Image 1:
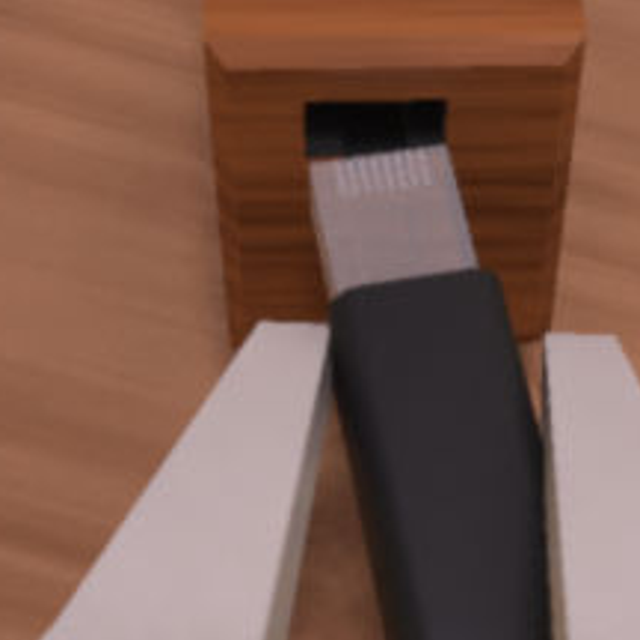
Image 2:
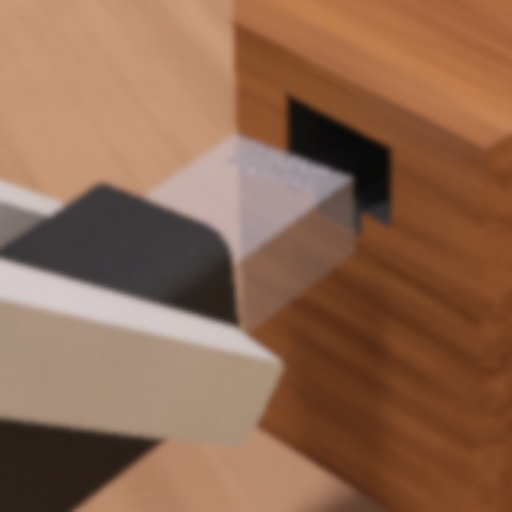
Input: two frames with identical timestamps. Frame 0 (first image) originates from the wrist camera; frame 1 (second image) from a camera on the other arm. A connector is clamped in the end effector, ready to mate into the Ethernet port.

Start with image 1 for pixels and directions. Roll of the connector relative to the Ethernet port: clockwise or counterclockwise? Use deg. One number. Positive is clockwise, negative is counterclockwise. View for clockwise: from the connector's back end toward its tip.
-1
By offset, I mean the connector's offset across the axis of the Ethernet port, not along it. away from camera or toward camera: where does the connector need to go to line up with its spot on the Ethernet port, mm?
toward camera, 1.1 mm
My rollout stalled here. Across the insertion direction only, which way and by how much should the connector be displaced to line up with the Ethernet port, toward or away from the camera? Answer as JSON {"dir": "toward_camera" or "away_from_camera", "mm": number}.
{"dir": "toward_camera", "mm": 1.1}
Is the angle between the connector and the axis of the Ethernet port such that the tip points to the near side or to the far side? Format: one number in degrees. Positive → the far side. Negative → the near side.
-4
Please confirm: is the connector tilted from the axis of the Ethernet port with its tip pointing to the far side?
no
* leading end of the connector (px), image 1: x=377, y=176
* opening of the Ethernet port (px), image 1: x=375, y=128
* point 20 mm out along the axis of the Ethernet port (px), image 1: x=386, y=317
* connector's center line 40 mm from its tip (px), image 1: x=477, y=600
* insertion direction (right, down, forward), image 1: [-0.10, -0.82, 0.57]
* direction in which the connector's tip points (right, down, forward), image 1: [-0.24, -0.84, 0.49]
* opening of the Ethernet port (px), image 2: x=338, y=160
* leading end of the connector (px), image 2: x=297, y=191
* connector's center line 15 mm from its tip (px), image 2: x=172, y=282
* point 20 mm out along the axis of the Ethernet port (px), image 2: x=143, y=251
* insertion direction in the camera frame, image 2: [0.71, -0.46, 0.53]
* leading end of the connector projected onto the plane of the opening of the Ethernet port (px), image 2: x=337, y=172
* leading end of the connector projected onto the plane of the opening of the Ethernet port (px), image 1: x=375, y=137
